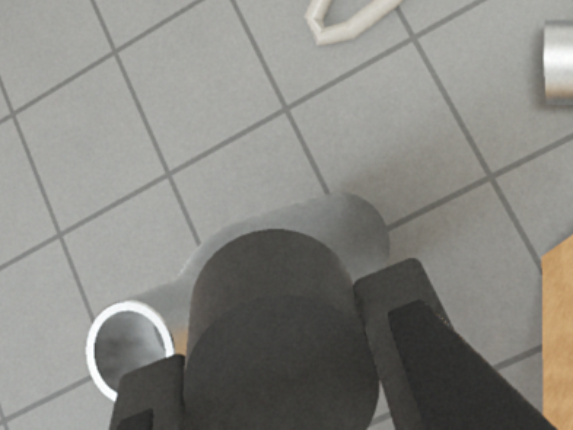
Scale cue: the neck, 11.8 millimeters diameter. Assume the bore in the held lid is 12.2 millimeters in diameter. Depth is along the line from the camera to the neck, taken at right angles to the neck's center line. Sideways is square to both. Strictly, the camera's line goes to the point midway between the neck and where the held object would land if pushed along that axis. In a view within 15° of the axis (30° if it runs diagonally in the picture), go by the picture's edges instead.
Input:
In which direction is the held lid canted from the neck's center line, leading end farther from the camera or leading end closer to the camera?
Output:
Farther
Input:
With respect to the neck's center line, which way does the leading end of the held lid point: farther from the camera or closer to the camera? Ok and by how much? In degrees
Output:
Farther, 11.7°
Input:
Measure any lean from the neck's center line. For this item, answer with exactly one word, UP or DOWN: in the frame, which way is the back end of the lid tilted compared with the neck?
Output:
DOWN
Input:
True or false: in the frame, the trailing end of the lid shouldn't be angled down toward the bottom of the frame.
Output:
True
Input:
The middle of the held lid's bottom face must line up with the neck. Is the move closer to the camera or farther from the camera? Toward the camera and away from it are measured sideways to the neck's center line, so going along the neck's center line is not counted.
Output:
Farther
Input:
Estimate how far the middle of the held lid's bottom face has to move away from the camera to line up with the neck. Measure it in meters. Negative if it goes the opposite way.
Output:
0.0210
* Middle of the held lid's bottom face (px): [273, 306]
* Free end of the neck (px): [129, 353]
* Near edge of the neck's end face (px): [169, 330]
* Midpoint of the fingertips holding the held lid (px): [282, 351]
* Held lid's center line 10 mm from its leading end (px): [279, 360]
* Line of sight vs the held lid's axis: 28.0°
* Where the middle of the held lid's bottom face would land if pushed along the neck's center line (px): [290, 296]
